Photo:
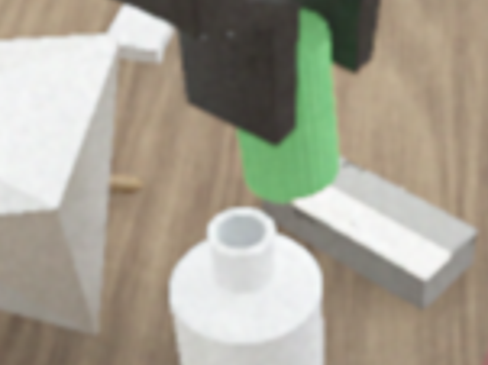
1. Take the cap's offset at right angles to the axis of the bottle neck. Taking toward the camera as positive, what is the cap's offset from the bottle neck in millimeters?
2.5 mm
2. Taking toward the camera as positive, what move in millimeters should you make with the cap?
-2.5 mm
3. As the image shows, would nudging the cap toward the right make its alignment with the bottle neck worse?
Yes
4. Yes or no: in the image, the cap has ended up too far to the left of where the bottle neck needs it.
No
